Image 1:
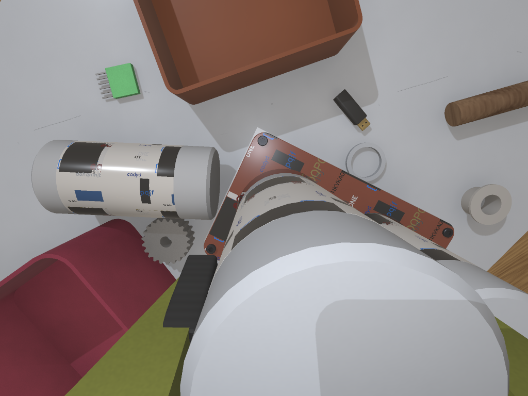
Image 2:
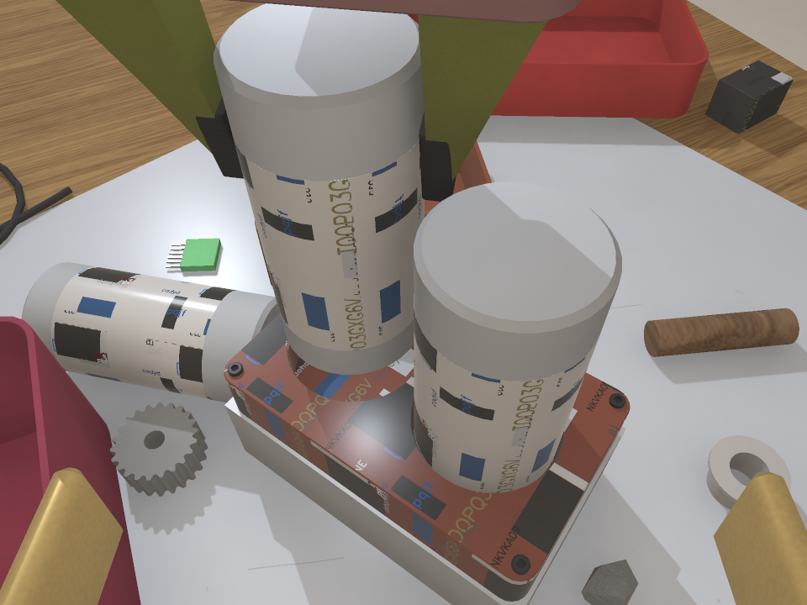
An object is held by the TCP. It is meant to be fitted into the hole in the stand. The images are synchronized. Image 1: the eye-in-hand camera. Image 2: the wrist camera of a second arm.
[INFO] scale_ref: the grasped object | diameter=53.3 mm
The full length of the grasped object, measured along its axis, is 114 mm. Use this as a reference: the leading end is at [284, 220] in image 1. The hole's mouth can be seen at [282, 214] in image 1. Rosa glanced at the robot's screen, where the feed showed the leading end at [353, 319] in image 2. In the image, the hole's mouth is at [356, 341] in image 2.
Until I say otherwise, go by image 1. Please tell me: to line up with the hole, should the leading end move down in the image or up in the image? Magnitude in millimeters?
0.3 mm down

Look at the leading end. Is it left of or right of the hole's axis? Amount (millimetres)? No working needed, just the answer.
0.1 mm right

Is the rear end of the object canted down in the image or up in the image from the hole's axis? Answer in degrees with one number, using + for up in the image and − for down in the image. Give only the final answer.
0
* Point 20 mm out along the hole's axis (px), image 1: [285, 223]
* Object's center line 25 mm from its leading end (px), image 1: [288, 234]
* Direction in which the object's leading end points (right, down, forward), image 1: [-0.01, -0.18, 0.98]
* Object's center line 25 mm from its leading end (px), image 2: [348, 276]
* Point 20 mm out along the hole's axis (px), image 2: [352, 310]
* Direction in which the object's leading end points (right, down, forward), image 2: [0.02, 0.63, 0.78]
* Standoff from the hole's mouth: 14.3 mm
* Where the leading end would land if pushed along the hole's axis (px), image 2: [356, 340]
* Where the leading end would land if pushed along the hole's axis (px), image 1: [282, 214]
